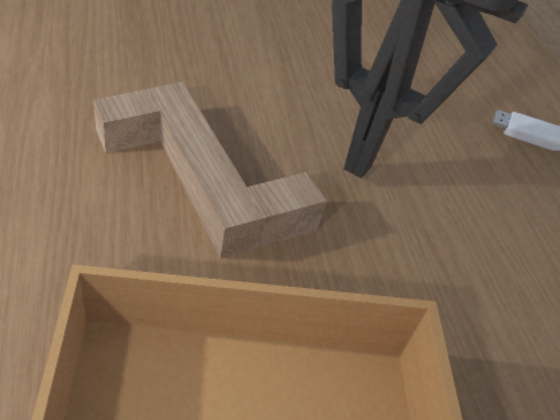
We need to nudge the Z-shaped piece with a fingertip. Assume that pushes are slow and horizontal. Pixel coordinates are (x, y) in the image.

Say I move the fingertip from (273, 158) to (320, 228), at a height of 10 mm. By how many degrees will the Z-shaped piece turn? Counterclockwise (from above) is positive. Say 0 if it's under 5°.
-17
